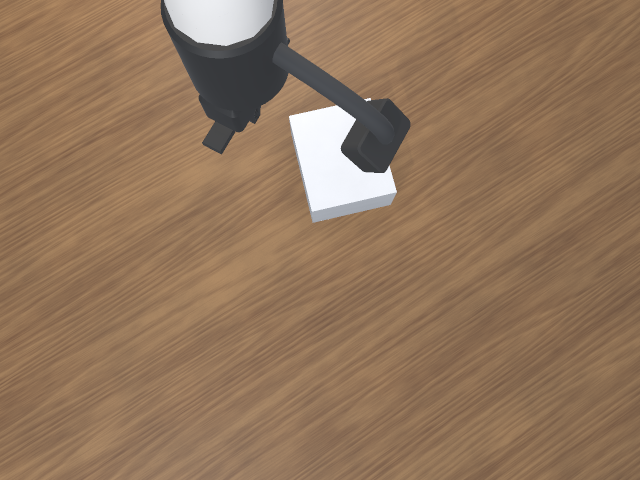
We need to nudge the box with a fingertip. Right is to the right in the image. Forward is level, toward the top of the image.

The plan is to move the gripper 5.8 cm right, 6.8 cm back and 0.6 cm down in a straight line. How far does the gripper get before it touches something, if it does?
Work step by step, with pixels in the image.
Path of the gripper's tip: [255, 118] to [318, 191]
Height above the table: 2.2 cm to 1.6 cm
After 4.5 cm, a finger hits the box at [294, 136].
Answer: About 4.5 cm
